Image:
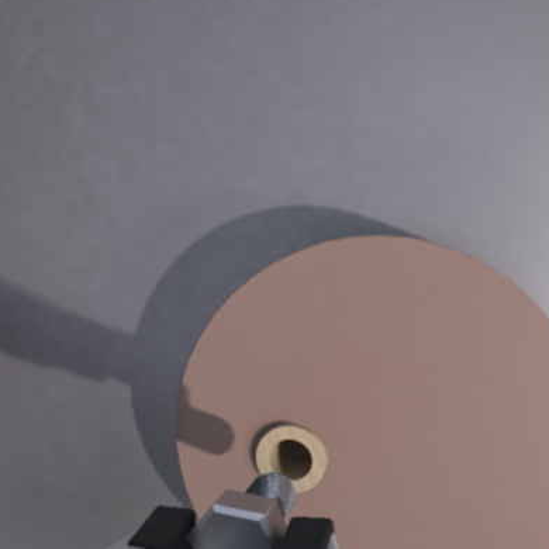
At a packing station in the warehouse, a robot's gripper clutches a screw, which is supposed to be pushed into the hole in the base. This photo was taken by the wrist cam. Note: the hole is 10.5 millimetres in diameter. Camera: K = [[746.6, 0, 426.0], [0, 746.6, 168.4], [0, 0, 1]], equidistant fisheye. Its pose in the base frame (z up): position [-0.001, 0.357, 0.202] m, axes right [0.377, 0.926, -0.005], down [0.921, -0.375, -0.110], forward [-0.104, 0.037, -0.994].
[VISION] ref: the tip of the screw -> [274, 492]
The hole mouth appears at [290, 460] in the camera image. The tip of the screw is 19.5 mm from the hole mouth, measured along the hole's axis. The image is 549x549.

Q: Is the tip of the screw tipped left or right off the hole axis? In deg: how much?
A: 0 deg

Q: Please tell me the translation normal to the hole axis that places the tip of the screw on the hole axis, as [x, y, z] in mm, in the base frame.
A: [-1.7, 0.8, 0.0]

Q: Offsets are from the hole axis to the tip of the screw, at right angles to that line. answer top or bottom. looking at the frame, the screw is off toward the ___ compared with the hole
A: bottom

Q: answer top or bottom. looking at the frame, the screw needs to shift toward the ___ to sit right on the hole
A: top

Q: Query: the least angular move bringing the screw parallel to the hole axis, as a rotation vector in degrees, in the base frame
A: [0, 0, 0]

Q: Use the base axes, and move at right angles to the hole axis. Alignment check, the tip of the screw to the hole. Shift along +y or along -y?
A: +y

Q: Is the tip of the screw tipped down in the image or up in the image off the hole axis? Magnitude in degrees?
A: 0 deg

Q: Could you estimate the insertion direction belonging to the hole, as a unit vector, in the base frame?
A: [0.00, 0.00, -1.00]

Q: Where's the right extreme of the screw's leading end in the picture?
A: [296, 493]

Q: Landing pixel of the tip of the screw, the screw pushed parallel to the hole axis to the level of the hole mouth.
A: [290, 467]
